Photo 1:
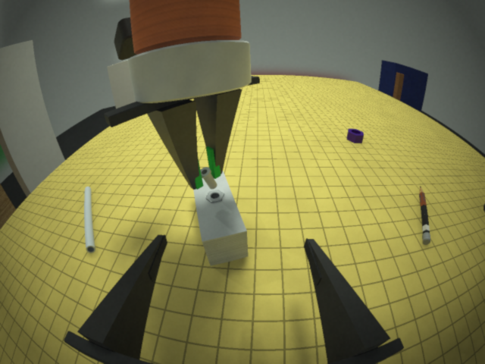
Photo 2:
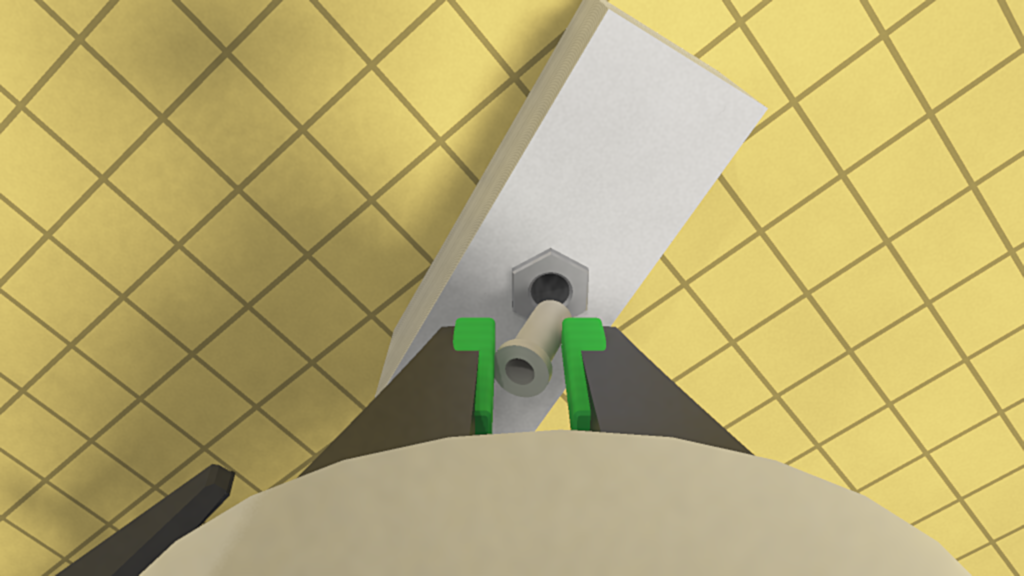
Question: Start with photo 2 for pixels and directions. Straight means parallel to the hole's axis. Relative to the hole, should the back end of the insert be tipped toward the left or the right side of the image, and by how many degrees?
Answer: Toward the right side, 19 degrees

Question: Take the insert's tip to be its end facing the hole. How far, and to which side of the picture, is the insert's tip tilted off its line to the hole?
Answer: 19° to the right

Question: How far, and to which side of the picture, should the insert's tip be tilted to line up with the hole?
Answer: 19° to the left
